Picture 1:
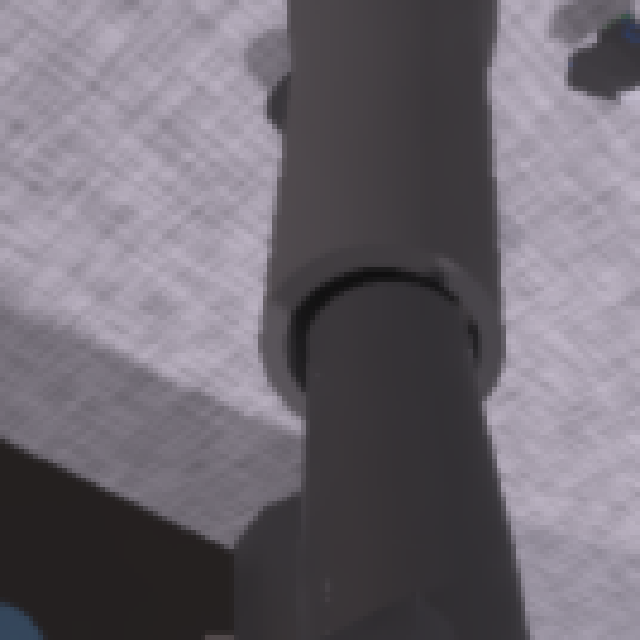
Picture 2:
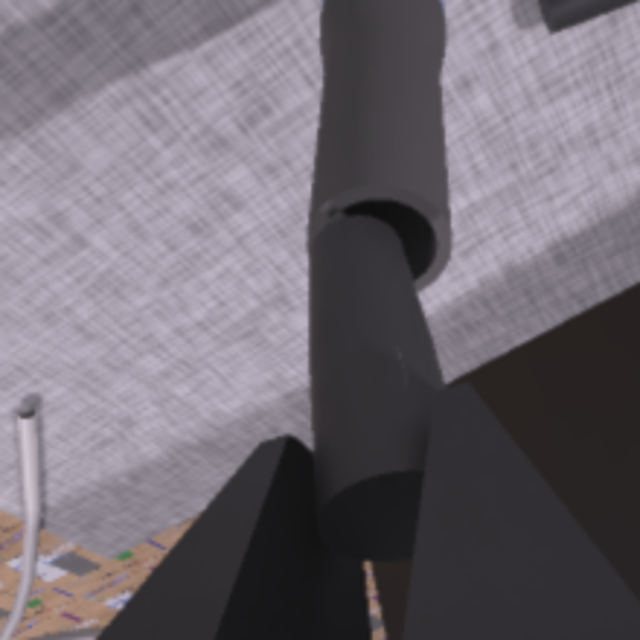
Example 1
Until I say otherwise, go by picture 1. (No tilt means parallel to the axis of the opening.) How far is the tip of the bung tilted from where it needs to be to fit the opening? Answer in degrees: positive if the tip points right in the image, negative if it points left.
-5°
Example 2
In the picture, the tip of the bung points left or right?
left
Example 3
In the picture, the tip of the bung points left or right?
left
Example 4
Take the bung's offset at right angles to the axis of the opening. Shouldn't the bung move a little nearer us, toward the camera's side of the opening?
No
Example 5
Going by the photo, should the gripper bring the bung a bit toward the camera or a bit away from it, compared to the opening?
A bit away from the camera, 3.3 mm.
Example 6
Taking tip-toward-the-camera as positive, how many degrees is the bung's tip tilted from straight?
6 degrees
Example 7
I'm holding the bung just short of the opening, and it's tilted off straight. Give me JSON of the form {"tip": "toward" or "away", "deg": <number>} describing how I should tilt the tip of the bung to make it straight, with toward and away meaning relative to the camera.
{"tip": "away", "deg": 6}
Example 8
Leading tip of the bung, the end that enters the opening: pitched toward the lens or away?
Toward the lens
